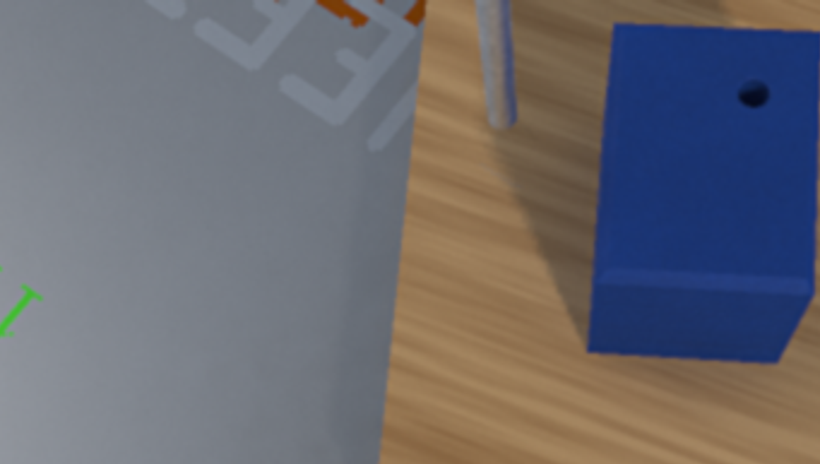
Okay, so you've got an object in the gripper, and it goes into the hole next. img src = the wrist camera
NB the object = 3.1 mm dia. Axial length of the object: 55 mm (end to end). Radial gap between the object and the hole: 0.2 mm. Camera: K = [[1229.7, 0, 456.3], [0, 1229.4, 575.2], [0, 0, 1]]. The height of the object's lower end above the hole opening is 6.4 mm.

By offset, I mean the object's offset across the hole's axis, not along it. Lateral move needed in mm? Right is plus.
26.1 mm
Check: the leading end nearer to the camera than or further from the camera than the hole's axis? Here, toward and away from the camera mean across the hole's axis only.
Nearer
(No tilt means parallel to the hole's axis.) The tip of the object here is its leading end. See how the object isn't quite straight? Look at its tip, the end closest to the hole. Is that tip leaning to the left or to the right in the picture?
Right
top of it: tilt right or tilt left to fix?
right
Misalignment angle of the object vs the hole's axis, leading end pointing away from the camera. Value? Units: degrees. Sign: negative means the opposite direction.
-0.7
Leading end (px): x=502, y=117
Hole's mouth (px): x=754, y=92
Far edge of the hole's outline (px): x=756, y=78
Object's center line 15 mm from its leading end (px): x=494, y=23
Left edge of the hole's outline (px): x=738, y=90
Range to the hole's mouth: 14.8 cm
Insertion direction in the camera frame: [0.06, 0.20, 0.98]
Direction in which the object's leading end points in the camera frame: [0.09, 0.22, 0.97]
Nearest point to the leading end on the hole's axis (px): x=765, y=56
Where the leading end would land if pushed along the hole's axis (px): x=503, y=150
